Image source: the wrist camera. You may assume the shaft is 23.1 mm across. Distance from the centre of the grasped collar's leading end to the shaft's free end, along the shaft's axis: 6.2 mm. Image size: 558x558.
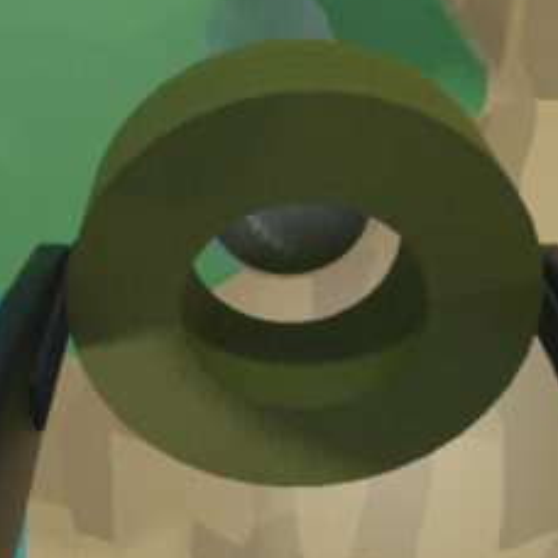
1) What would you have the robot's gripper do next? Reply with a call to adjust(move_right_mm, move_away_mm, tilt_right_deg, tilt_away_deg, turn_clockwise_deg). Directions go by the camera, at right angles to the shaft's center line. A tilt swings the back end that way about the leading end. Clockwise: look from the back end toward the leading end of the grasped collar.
adjust(0.0, 0.0, 0, 0, 0)
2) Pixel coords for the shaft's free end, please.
[289, 206]
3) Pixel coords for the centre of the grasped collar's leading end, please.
[293, 234]
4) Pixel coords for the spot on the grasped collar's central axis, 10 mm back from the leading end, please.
[300, 285]
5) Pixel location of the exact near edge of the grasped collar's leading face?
[266, 40]
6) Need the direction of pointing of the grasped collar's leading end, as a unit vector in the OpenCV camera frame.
[0.00, -0.42, 0.91]
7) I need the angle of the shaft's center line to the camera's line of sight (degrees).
29.3
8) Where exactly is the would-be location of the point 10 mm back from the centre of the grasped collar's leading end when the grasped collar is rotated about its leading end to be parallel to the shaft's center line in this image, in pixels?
[300, 285]
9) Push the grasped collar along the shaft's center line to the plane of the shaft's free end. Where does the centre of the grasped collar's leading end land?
[289, 206]
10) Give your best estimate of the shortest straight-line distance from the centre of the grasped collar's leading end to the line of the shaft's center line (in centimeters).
0.00
